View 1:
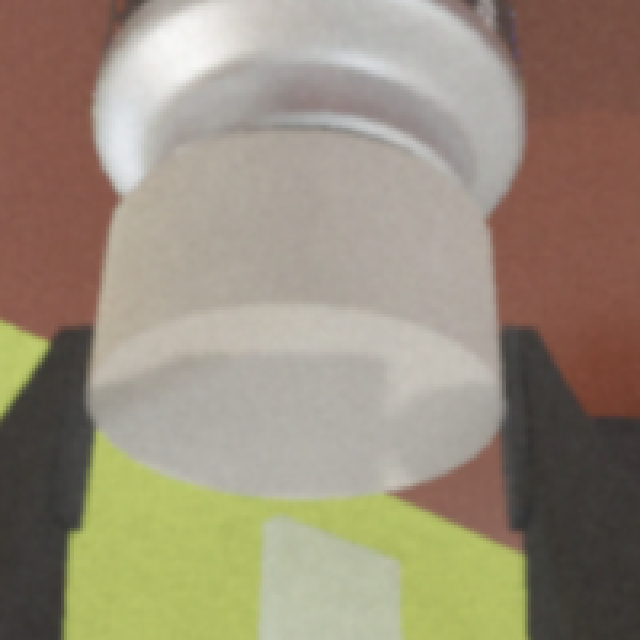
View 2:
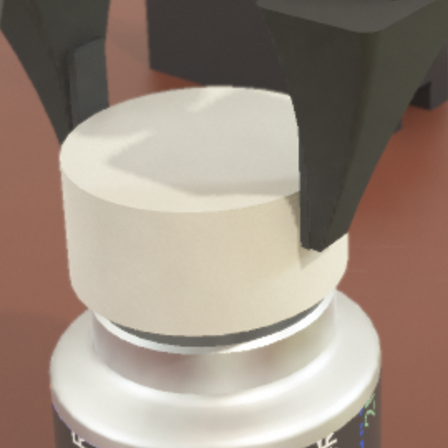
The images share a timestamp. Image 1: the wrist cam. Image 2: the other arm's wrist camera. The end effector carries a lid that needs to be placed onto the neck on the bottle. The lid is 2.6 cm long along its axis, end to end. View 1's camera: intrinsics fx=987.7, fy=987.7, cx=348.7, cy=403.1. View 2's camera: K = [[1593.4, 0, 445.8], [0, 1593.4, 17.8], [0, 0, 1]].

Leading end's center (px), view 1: (301, 261)
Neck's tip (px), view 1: (308, 237)
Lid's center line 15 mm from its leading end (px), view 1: (299, 350)
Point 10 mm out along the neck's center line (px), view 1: (307, 292)
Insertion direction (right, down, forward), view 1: [0.00, -0.88, 0.47]
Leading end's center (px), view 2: (210, 261)
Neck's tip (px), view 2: (213, 281)
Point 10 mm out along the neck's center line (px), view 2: (211, 237)
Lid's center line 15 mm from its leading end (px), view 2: (207, 193)
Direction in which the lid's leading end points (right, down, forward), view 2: [-0.01, 0.93, 0.37]
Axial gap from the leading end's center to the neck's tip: 5.8 mm
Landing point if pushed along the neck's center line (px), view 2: (211, 286)
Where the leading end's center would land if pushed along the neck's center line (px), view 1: (302, 230)

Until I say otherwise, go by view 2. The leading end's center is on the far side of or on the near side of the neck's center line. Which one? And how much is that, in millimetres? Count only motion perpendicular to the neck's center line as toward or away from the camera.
1.8 mm to the near side

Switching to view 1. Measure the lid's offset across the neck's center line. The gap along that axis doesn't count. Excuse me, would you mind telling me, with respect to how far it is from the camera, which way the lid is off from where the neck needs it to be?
Too near the camera
